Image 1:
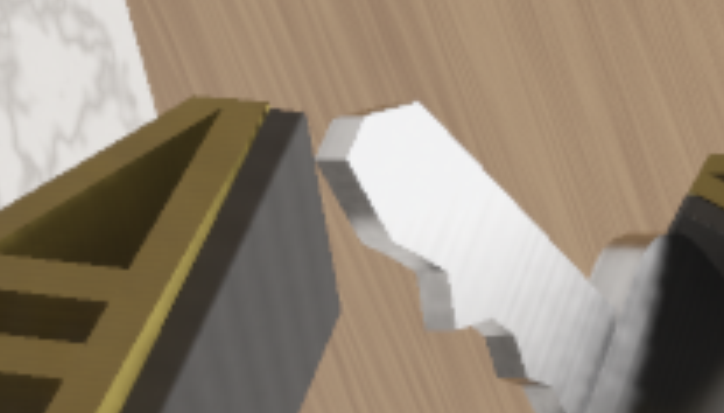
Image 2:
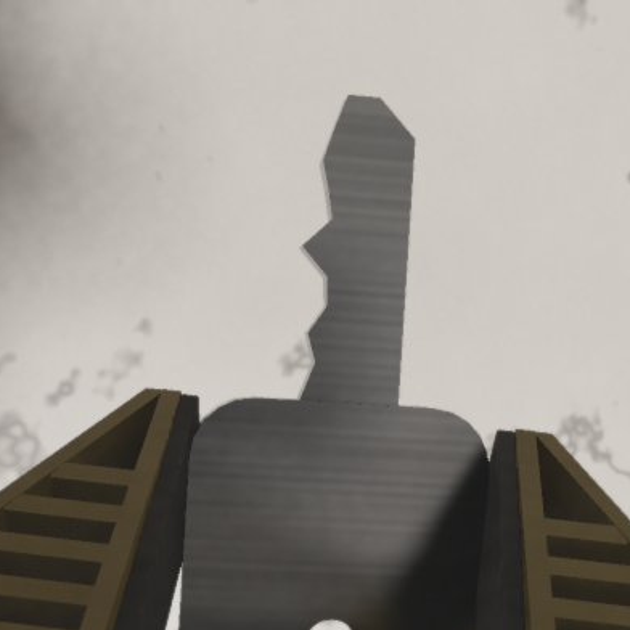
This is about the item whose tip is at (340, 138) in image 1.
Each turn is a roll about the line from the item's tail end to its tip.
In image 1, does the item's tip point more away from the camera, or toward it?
Toward

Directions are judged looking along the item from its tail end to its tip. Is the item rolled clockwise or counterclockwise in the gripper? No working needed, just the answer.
Clockwise
